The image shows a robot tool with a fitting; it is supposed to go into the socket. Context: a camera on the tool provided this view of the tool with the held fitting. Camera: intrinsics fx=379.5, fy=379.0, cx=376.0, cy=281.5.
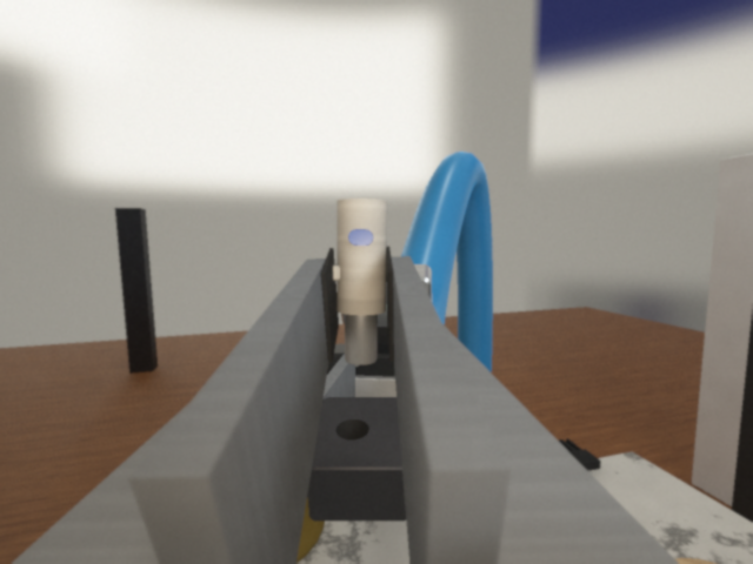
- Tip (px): (360,360)
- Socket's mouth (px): (352,429)
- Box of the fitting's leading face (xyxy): [345, 355, 375, 365]
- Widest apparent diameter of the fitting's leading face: 30 px
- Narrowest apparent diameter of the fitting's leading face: 10 px
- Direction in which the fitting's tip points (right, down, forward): [-0.01, 0.99, 0.11]
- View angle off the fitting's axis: 72.0 degrees
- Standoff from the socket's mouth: 24.4 mm
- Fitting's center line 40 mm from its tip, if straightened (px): (357,209)
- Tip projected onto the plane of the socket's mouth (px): (362,438)
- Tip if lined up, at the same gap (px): (350,353)
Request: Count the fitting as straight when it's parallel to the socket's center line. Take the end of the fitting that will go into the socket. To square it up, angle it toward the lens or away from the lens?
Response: Away from the lens
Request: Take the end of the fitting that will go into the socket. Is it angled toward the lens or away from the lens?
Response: Toward the lens
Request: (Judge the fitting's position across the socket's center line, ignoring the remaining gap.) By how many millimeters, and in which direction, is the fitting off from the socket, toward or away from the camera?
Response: 4.3 mm toward the camera
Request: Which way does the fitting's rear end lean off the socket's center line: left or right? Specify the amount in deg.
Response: Right, 1.7 degrees
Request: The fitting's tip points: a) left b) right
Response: a
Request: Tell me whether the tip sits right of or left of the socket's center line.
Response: Right
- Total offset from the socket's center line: 5.1 mm
